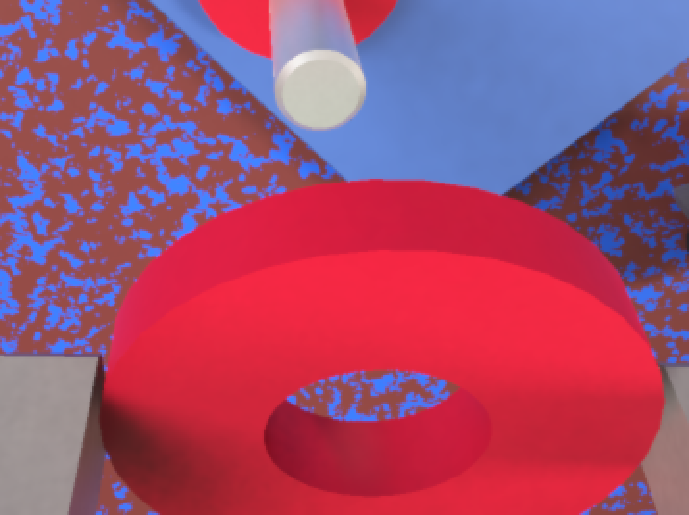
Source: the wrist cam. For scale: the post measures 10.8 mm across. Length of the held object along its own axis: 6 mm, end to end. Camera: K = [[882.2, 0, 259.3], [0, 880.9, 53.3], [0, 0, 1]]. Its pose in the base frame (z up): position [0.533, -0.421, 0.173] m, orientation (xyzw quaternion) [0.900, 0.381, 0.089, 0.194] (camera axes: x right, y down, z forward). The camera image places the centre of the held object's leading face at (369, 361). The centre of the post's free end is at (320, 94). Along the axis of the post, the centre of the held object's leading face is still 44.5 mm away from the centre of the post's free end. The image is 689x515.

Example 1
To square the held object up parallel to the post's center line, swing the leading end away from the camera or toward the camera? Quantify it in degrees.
10.8° away
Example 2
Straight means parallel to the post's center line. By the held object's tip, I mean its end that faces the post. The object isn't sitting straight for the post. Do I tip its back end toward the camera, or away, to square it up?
Toward
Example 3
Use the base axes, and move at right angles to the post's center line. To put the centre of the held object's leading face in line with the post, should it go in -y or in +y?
-y
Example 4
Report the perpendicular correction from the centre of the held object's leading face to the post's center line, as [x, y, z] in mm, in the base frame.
[1.2, -1.2, 0.0]
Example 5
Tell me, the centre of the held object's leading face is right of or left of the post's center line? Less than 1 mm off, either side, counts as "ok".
ok
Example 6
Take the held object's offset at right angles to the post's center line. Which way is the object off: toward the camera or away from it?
Toward the camera, 1.7 mm.
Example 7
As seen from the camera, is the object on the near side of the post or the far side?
near
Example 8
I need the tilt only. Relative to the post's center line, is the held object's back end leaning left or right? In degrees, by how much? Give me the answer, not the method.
3.2° left
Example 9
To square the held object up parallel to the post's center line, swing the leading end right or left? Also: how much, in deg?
3.2° left
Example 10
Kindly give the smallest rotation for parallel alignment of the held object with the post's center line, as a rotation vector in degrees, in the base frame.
[-9, -7, 0]
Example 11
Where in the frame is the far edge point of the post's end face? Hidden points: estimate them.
(326, 127)
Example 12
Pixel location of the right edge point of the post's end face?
(359, 88)
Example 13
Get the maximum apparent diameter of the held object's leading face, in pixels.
519
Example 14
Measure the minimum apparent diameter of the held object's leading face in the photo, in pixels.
317
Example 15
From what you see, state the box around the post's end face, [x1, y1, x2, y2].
[282, 59, 359, 127]
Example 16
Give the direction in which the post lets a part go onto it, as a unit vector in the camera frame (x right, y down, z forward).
[-0.01, -0.42, 0.91]
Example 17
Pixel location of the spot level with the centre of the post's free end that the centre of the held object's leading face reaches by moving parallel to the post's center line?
(321, 81)
